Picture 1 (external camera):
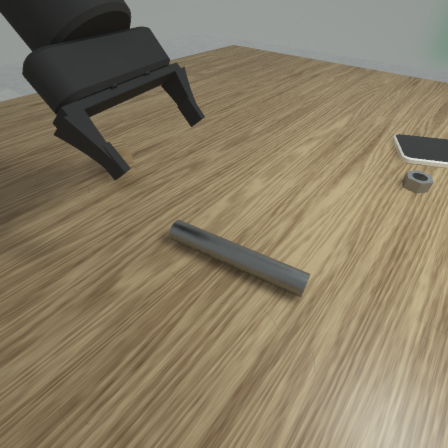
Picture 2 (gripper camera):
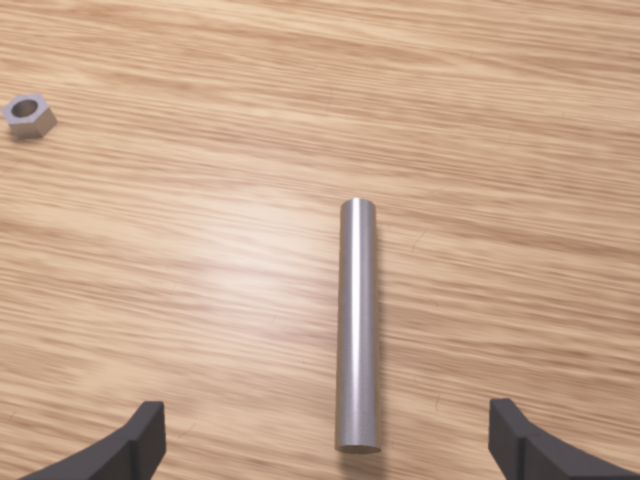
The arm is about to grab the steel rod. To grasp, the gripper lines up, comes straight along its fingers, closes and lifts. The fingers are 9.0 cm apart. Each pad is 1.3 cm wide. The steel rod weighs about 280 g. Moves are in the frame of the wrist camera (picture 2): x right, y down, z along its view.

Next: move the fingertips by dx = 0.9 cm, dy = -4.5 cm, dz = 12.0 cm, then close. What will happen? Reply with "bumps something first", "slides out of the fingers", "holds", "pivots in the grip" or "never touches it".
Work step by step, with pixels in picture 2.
Open fingertips: (254, 255) and (429, 253)
Their height above the table: 0.9 cm
Way in: clear.
The fingers overlap it by 1.8 cm from their tips.
Width at the pads: 1.8 cm
Once gripped, the pads press on it head-on.
Weight: about 280 g
Center of mass: (358, 313)
The pads can hold that.
Answer: holds
